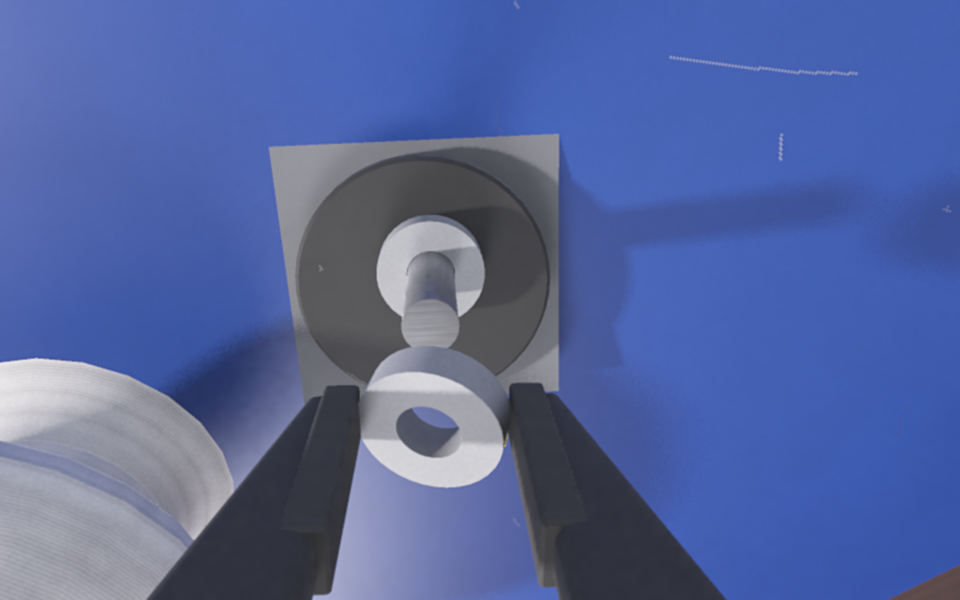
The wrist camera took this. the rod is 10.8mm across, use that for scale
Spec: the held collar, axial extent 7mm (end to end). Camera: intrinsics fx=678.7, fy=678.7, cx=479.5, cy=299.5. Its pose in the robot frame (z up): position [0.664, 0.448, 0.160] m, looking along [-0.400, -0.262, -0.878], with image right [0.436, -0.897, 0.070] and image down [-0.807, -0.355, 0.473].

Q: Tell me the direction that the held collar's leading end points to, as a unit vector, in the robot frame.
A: [0.19, -0.22, -0.96]
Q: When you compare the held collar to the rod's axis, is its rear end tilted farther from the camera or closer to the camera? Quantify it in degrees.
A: Farther, 13°
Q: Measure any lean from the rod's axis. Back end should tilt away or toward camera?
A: toward
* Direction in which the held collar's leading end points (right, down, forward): [0.21, -0.52, 0.82]
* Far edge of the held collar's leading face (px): (444, 455)
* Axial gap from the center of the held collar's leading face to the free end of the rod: 13 mm
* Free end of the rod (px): (430, 326)
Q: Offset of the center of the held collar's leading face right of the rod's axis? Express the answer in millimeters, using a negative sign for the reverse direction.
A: 2
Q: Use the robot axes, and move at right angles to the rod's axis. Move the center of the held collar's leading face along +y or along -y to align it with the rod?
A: +y
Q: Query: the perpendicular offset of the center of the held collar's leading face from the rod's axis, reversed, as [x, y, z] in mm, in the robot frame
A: [7.6, 5.3, -1.4]
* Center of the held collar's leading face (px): (440, 403)
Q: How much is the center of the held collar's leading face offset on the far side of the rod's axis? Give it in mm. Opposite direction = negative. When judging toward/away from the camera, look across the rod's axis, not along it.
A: 9
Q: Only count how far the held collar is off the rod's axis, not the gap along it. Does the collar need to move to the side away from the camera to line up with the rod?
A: No
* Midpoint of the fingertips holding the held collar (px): (435, 409)
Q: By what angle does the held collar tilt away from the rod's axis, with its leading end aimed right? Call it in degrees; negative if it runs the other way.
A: 16
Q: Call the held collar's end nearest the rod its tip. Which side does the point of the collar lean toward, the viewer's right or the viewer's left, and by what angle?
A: The viewer's right, 16°
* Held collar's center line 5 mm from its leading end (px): (432, 423)
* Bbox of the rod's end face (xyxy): [401, 299, 459, 353]
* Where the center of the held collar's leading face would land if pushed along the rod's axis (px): (439, 371)
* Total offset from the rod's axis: 9 mm
